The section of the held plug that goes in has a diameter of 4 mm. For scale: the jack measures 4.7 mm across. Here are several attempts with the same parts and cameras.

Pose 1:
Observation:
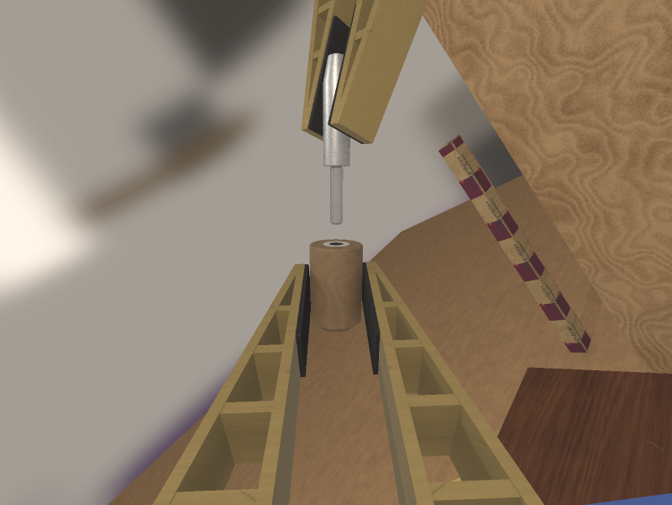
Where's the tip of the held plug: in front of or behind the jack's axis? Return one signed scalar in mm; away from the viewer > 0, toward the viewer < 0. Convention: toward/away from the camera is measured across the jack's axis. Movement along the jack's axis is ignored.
0.0
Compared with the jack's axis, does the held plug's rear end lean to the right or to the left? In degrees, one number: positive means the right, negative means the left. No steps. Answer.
0.0
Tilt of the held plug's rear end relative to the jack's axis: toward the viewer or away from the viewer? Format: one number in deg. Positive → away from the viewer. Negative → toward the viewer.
0.0

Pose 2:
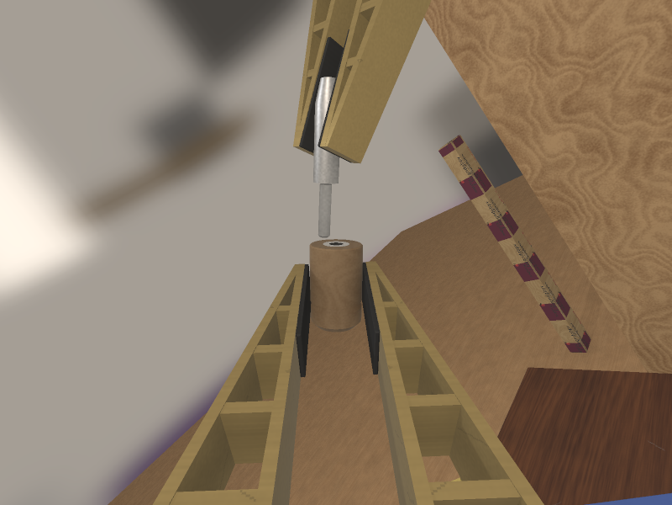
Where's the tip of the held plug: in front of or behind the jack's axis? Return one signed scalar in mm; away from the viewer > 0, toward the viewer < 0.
5.0
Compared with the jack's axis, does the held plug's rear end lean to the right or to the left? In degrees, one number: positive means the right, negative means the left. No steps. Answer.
2.2
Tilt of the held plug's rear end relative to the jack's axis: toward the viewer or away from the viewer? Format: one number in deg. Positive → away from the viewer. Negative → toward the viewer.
-3.0
